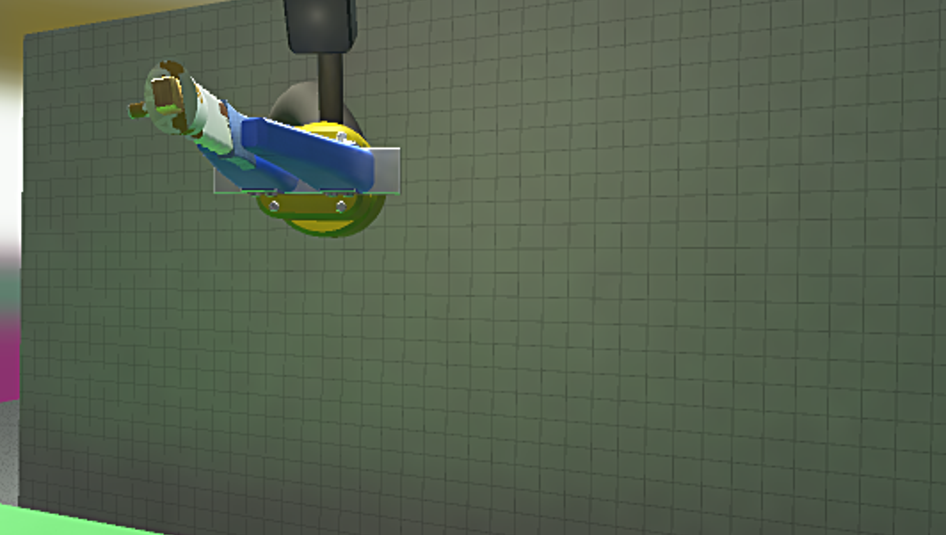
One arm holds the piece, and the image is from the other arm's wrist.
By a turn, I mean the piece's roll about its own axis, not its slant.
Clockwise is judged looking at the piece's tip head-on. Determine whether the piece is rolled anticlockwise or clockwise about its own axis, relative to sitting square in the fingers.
anticlockwise

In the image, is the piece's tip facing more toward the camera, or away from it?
toward

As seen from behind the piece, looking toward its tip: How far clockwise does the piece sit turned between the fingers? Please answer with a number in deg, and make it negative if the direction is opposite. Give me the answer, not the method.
+10
